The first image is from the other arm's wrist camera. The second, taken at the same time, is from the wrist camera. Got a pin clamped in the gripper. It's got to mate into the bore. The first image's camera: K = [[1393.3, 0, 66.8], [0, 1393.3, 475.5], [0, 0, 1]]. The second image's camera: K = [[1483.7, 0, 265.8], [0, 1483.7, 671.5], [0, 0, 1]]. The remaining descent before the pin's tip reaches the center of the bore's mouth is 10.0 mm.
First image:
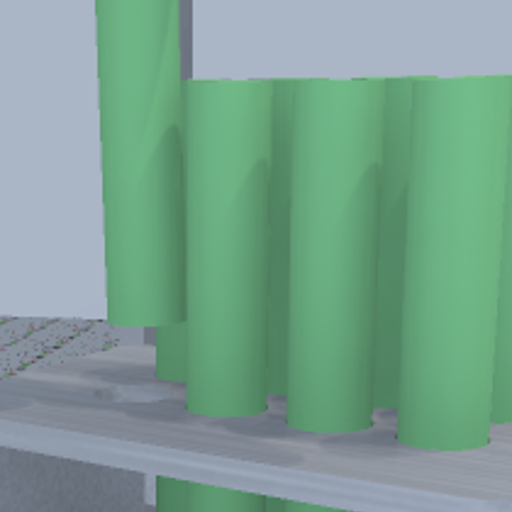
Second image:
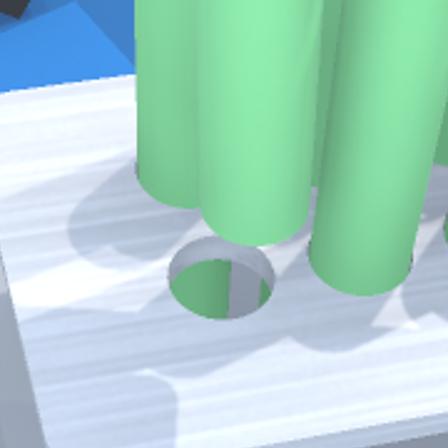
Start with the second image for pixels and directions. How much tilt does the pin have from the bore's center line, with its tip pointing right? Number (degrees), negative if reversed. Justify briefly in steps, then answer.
Tip at (254, 204)
10 mm back along its center line: (256, 119)
If it were straight, that would be at (261, 120)
The difference has a component of 4.8 px left
At about 11.69 px/mm, that's 4.8 / 11.69 = 0.4 mm
Its top leans asin(0.4 / 10) = 2° that way, so its tip points right
=> 2
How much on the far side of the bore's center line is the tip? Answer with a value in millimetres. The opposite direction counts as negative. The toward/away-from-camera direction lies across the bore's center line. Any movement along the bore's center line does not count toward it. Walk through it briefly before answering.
The second image: tip at (254, 204), bore at (221, 276)
The first image: tip at (146, 320), bore at (133, 393)
Let g be the gap along the axis, d the offset away from the second image's camera, and s the offset to the right in the second image
s ≈ 2.7 mm
In the second image it looks 6.6 mm out along the axis: 0.65 g + 0.76 d - 0.01 s = 6.6
In the first image it looks 9.3 mm out along the axis: 0.97 g + 0.14 d - 0.18 s = 9.3
Solving: g = 10.1 mm, d = 0.1 mm
=> 0.1
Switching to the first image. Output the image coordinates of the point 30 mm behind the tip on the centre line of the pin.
(139, 77)
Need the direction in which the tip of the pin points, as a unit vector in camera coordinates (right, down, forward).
[0.05, 0.97, 0.25]
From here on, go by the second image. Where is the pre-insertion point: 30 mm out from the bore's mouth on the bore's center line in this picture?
(234, 22)
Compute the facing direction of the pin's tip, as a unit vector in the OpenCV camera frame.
[-0.02, 0.44, 0.90]
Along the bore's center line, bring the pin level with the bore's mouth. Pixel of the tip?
(249, 277)
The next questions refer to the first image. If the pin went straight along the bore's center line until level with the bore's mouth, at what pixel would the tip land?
(147, 396)
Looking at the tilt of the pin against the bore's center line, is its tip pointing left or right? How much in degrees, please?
right, 1 deg
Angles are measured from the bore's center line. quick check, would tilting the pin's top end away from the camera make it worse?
yes
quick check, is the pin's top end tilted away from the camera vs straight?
yes
